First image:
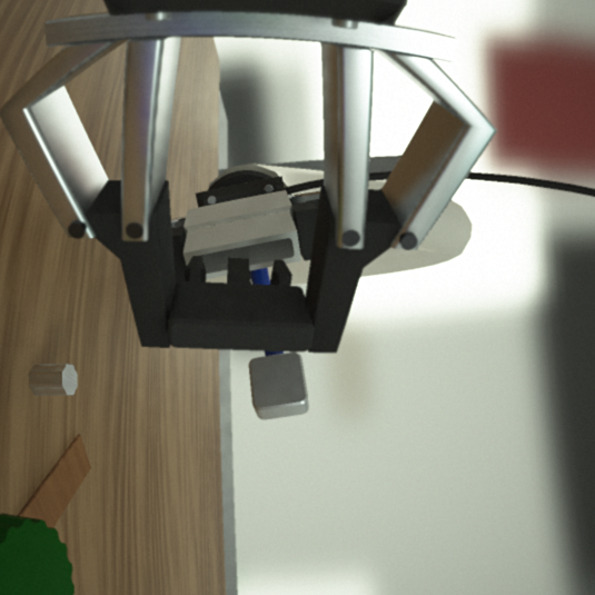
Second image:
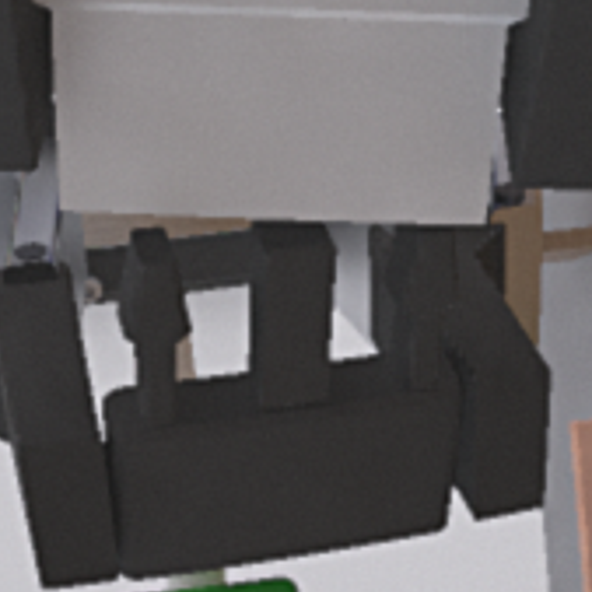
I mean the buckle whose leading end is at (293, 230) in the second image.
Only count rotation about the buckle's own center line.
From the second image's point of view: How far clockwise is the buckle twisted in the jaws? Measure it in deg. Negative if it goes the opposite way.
-2
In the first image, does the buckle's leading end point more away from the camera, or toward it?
Away
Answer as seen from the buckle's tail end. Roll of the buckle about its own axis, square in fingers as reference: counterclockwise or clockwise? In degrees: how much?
Clockwise, 2 degrees
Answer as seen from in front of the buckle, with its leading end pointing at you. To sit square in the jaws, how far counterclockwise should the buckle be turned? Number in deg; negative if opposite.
-2
